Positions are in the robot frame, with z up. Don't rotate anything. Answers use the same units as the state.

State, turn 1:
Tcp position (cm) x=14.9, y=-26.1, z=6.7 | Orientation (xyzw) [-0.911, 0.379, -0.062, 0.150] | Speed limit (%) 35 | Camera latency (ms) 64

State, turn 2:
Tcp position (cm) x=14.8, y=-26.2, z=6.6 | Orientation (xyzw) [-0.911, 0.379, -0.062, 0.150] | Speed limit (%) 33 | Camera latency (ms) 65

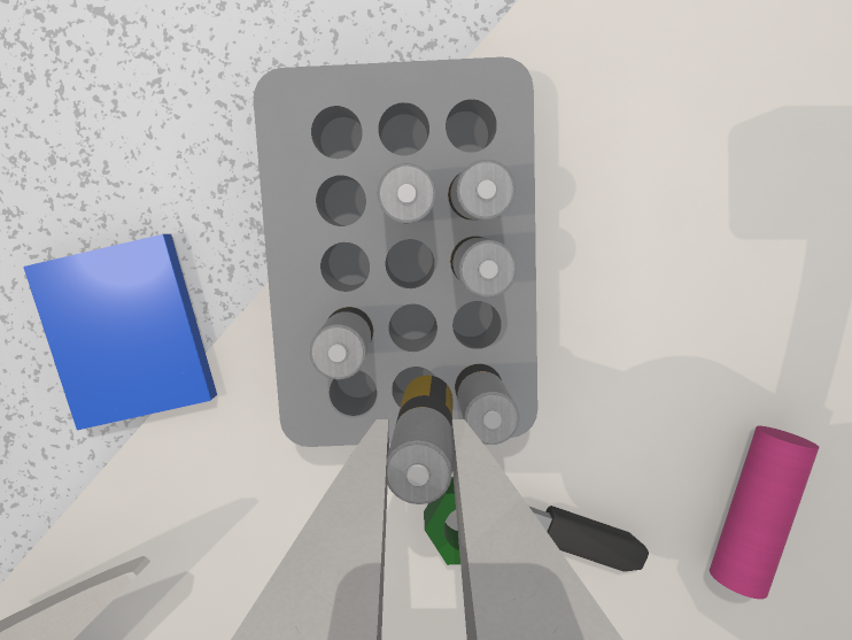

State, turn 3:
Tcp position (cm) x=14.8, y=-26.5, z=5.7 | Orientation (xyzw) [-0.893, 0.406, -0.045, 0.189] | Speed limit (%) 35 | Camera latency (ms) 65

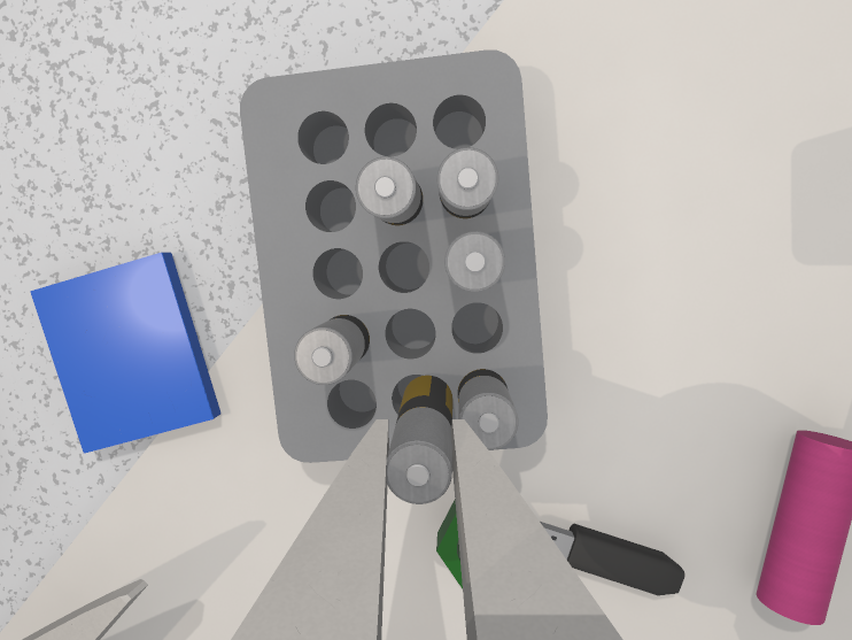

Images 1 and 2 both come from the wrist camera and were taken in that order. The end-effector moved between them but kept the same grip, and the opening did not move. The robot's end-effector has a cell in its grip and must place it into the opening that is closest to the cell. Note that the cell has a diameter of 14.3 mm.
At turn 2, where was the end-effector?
x=14.8, y=-26.2, z=6.6
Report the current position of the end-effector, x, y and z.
x=14.8, y=-26.5, z=5.7
